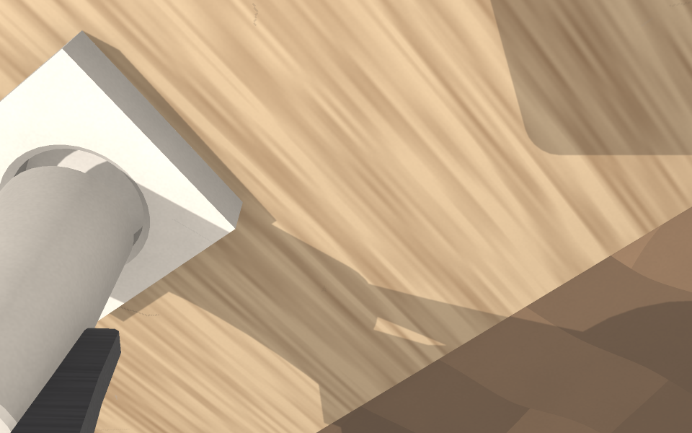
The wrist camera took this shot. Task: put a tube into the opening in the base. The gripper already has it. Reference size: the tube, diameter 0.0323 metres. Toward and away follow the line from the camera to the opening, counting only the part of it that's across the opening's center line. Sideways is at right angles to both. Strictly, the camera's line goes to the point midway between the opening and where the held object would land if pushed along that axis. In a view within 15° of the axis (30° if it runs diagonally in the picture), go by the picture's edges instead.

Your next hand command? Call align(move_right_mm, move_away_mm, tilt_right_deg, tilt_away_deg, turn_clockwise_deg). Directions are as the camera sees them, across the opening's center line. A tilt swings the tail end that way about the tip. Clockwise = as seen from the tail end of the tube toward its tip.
align(0.0, -0.1, 0, 0, 0)
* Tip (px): [65, 226]
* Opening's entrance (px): [74, 212]
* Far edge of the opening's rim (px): [46, 256]
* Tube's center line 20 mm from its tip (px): [33, 275]
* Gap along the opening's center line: 6.5 mm
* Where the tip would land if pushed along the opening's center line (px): [74, 212]
